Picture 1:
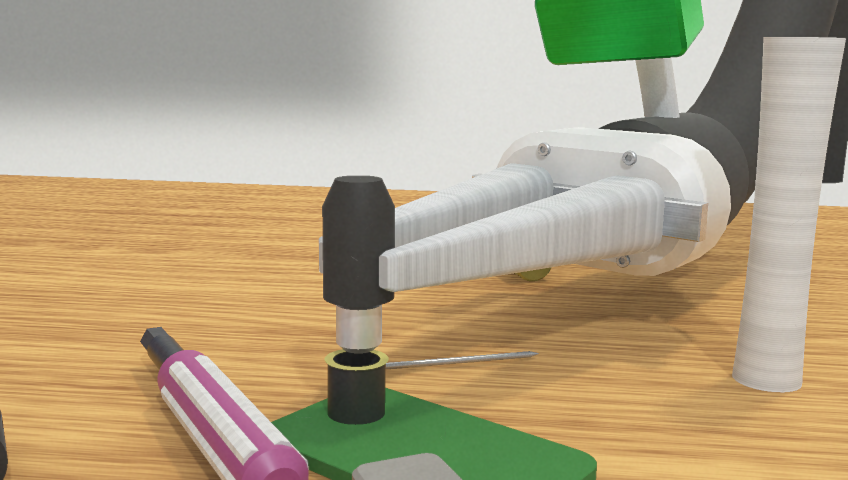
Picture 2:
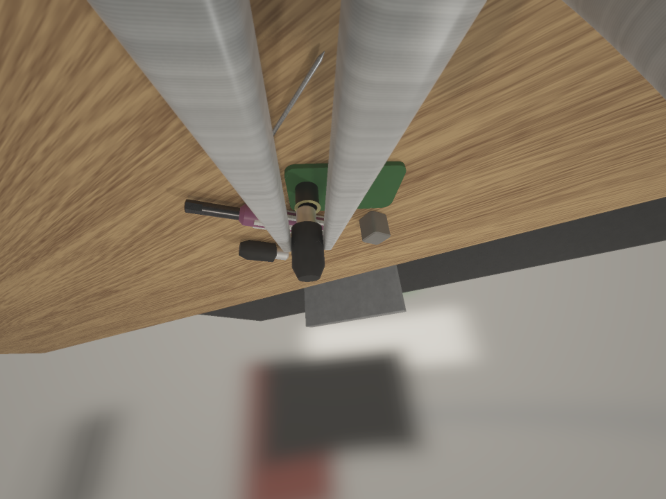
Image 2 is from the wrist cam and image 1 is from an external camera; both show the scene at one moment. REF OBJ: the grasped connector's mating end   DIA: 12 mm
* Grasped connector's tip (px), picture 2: (305, 209)
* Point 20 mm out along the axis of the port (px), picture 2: (309, 236)
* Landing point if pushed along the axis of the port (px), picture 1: (358, 355)
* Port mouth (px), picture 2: (307, 208)
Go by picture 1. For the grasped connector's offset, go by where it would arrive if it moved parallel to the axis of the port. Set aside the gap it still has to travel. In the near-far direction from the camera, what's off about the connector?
It's too far from the camera.
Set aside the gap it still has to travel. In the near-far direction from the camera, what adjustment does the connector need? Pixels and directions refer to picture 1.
Move it nearer the camera.
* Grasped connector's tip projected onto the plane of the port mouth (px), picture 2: (305, 206)
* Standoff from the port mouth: 2.2 mm
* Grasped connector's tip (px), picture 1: (358, 347)
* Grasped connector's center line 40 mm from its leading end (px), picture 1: (358, 197)
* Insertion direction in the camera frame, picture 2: [-0.09, -0.91, 0.42]
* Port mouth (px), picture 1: (356, 358)
